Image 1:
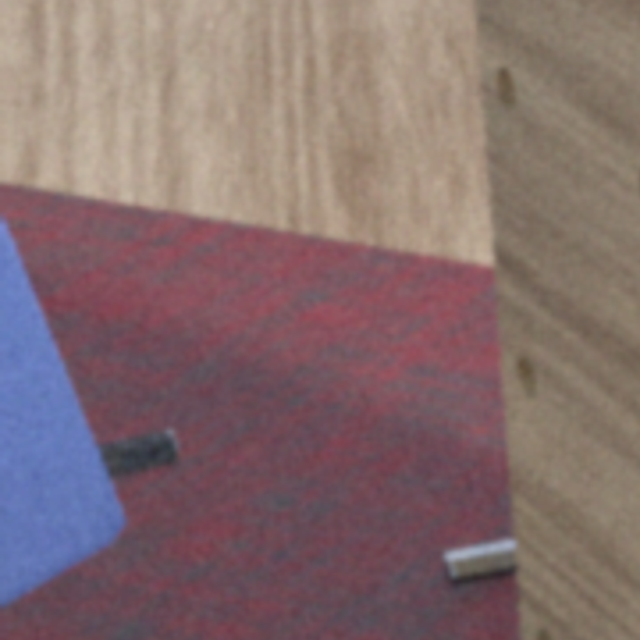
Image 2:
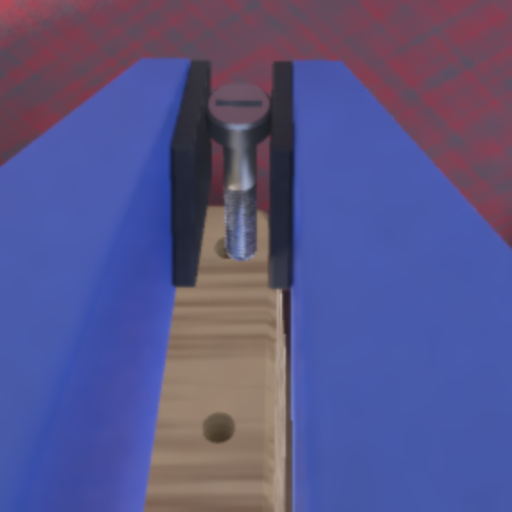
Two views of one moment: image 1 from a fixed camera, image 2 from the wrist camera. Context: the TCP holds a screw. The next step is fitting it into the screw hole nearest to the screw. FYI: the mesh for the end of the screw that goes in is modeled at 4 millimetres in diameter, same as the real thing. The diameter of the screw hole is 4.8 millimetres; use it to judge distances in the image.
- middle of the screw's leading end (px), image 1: (173, 447)
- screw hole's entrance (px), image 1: (527, 378)
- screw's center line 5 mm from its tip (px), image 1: (125, 457)
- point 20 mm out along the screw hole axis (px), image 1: (349, 416)
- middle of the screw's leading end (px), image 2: (241, 249)
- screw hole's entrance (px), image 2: (218, 427)
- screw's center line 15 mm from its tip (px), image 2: (239, 163)
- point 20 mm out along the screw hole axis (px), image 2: (207, 343)
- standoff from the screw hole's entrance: 36.7 mm
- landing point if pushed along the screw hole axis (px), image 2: (257, 415)
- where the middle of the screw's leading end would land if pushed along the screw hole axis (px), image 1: (506, 376)

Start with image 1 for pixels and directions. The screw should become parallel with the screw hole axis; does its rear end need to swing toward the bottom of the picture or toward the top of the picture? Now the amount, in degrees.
1° down

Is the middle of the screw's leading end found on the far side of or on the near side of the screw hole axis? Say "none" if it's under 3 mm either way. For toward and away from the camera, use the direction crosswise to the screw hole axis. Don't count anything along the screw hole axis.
far side

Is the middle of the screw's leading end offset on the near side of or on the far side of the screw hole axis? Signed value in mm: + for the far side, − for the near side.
5.9

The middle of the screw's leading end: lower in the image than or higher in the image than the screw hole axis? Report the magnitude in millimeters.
0.6 mm higher

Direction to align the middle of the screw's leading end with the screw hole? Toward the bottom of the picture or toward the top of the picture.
down

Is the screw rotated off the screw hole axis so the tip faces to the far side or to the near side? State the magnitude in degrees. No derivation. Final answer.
3° to the near side

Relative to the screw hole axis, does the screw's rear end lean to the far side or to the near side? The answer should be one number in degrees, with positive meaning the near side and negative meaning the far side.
-3
